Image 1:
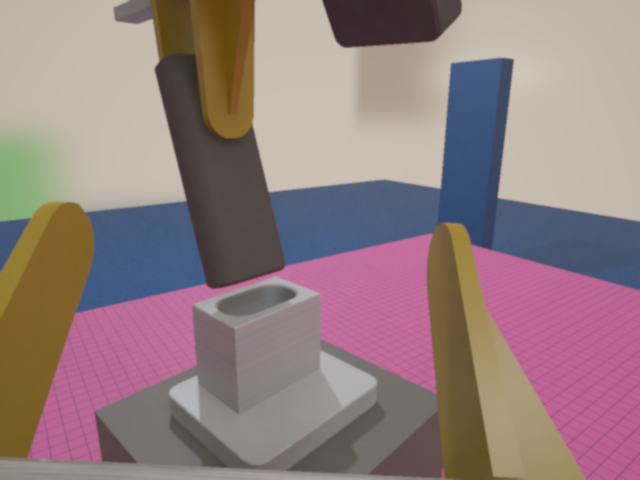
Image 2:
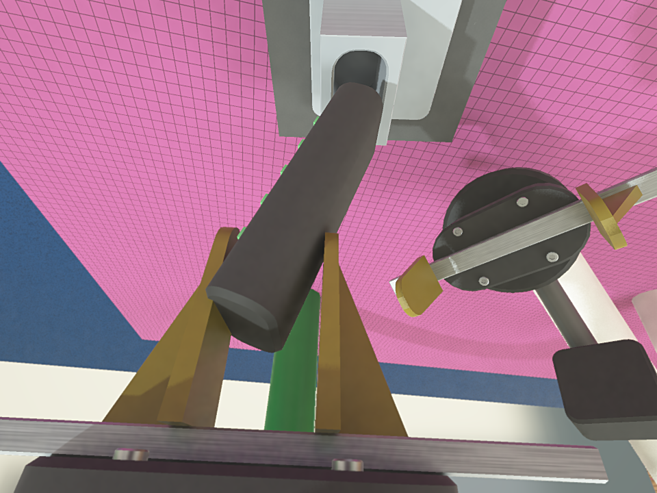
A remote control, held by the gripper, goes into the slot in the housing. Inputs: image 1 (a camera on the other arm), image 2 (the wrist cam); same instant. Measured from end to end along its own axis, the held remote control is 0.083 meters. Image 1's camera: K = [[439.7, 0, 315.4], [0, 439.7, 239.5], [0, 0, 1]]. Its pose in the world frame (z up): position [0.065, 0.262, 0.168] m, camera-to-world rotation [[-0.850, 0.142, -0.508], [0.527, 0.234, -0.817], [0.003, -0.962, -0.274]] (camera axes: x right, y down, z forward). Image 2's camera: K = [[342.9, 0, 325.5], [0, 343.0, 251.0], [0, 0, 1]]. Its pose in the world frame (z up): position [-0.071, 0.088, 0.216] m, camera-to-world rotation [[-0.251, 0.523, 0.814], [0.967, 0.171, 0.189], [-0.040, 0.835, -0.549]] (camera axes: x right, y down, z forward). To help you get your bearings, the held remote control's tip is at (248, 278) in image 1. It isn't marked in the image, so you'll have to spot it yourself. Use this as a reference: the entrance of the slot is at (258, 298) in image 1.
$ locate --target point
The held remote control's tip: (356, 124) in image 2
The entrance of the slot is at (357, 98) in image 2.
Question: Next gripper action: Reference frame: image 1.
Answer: Swing the remote control's rear end 11° right and 16° to the near side, pivoting on its tip. Shift the remote control 3.3 mm right and 2.4 mm to the far side. Then slide it straight in.
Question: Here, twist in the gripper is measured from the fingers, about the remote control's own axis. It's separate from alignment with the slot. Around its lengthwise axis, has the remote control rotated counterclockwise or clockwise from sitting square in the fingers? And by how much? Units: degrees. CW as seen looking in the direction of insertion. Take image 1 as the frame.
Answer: 0°
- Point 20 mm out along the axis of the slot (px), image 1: (256, 250)
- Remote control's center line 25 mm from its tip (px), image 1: (233, 215)
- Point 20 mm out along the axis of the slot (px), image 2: (358, 133)
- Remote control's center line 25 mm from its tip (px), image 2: (332, 168)
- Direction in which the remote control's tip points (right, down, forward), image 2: [0.37, -0.77, 0.52]
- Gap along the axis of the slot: 9.5 mm
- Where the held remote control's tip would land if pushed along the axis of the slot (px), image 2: (356, 108)
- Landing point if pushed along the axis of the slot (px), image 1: (249, 301)
